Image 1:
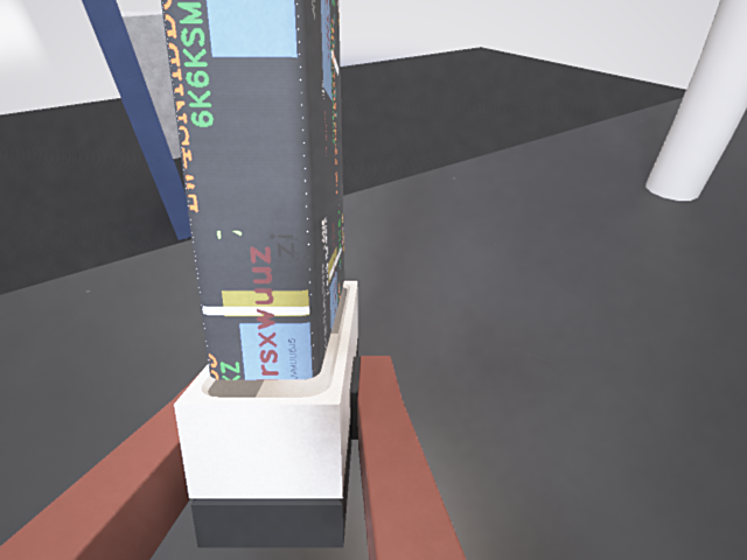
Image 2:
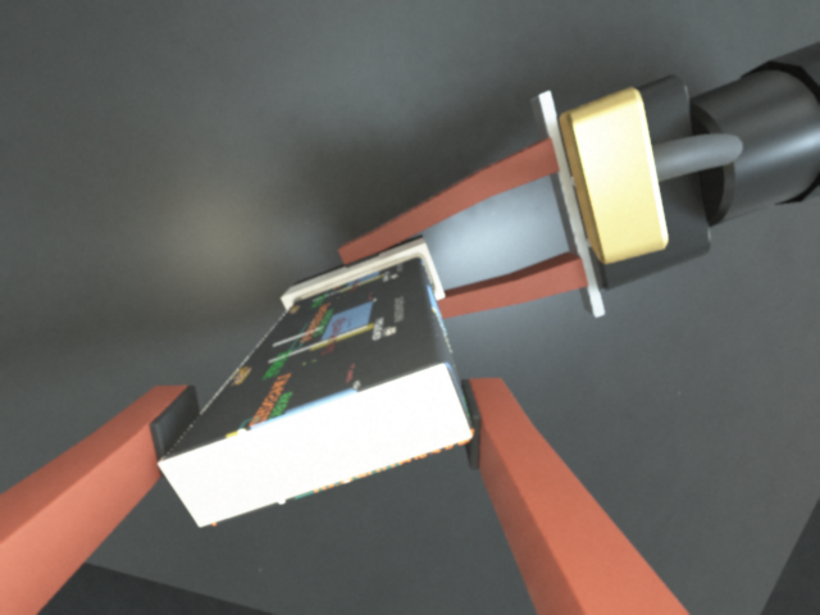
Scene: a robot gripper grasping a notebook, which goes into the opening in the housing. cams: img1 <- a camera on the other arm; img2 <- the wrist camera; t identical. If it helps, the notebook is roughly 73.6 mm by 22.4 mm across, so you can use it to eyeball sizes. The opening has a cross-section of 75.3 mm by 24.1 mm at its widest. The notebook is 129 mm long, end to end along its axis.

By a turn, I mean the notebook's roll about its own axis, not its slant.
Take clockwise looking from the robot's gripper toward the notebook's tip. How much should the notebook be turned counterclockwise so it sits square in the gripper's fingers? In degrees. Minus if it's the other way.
-20

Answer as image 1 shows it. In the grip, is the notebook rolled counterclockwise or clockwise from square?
counterclockwise
